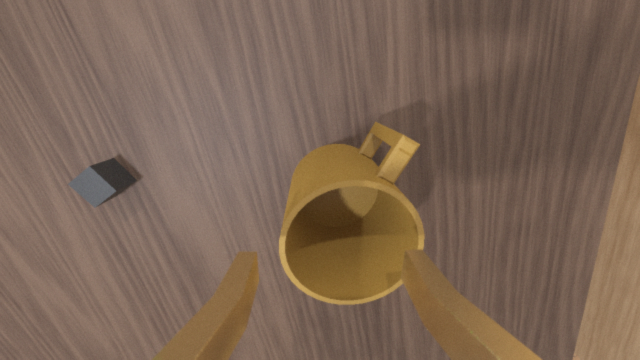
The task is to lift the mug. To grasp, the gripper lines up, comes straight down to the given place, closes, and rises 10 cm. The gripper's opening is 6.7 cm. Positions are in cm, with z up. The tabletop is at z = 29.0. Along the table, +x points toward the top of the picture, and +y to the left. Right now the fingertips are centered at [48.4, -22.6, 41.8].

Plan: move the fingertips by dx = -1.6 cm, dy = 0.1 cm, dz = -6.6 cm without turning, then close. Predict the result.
It's held firmly, and lifts cleanly.

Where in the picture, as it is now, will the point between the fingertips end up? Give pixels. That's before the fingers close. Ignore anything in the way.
[322, 224]

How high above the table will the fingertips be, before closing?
6.2 cm
